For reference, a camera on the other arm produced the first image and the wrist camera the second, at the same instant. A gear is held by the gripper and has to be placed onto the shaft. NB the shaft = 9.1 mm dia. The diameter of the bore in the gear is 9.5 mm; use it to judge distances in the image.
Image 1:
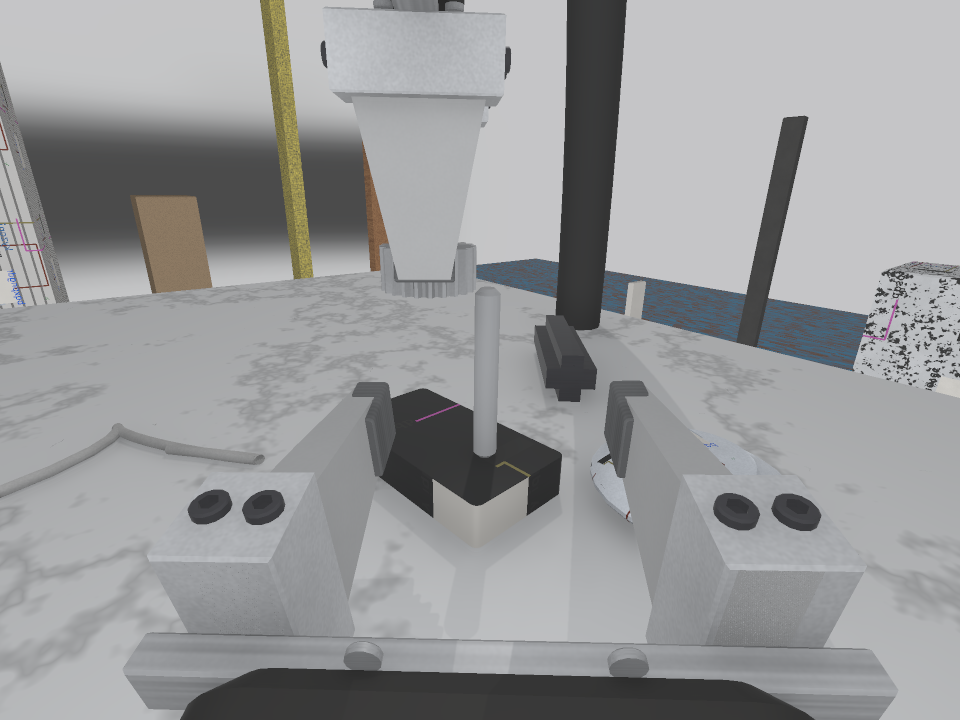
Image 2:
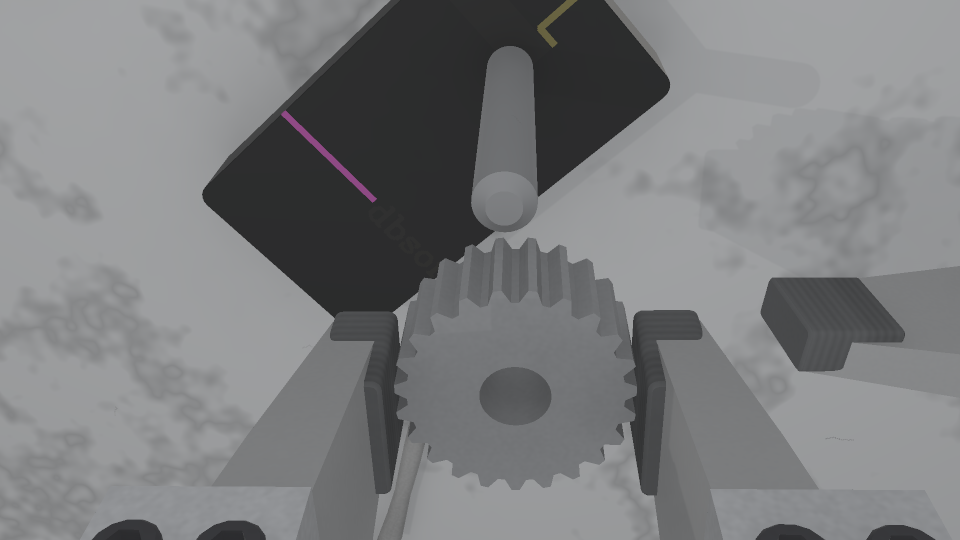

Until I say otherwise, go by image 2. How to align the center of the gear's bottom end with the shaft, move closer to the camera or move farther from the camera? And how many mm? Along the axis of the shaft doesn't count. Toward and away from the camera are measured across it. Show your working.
Image 2: leading end at (516, 336), shaft at (504, 208)
Image 1: leading end at (429, 288), shaft at (487, 287)
Let g be the gap along the axis, d the offset away from image 2's camera, and s the offset to the right in image 2
s ≈ 2.1 mm
In image 2 it looks 18.4 mm out along the axis: 0.42 g + 0.91 d - 0.02 s = 18.4
In image 1 it looks -0.4 mm out along the axis: 0.98 g - 0.01 d - 0.2 s = -0.4
Solving: g = 0.2 mm, d = 20.2 mm
So: Closer, 20.2 mm
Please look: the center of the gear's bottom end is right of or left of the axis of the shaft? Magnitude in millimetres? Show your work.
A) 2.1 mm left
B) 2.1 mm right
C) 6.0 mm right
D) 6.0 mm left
Leading end at (516, 336), shaft at (504, 208)
Gap along the axis ≈ 0.2 mm
Pushed straight on, it lands at (516, 335)
Its miss has a component of 14.8 px right
Scale that way ≈ 7.15 px/mm
Offset = 14.8 / 7.15 = 2.1 mm
So: B
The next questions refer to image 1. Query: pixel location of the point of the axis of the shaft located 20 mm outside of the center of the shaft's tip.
(489, 228)
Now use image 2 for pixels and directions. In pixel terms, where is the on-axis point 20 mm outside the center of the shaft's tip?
(501, 282)
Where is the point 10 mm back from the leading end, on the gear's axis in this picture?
(515, 376)
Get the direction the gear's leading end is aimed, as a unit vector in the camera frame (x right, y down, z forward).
[0.04, -0.48, 0.87]
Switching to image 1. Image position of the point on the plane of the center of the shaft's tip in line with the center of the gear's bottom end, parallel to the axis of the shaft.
(429, 288)
